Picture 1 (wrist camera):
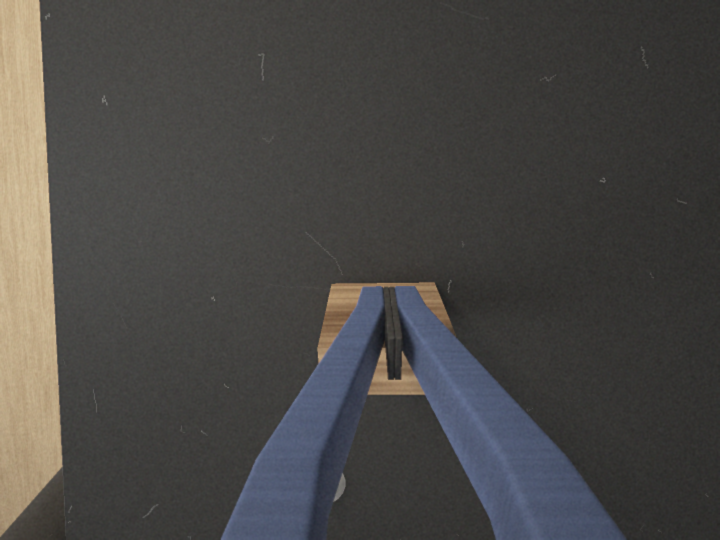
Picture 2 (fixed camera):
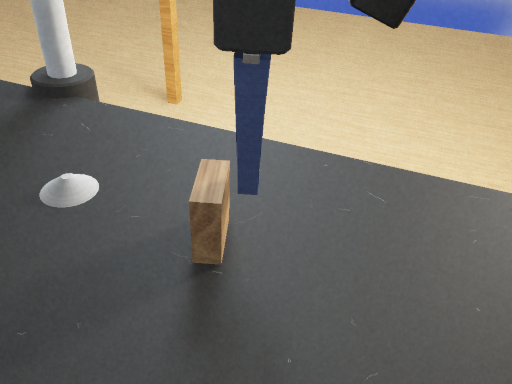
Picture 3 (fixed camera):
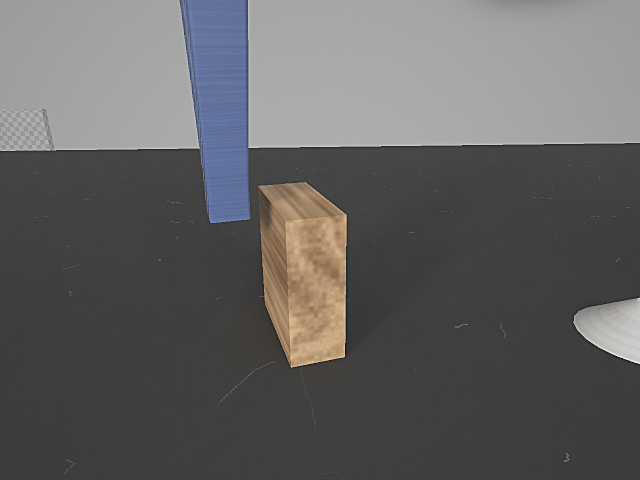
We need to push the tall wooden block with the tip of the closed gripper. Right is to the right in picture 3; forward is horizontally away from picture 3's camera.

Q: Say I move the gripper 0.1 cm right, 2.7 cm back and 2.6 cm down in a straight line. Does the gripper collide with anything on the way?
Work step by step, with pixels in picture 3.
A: Path of the gripper's tip: (227, 213) to (222, 296)
Height above the table: 6.4 cm to 3.7 cm
Nothing is in the way.
Answer: No
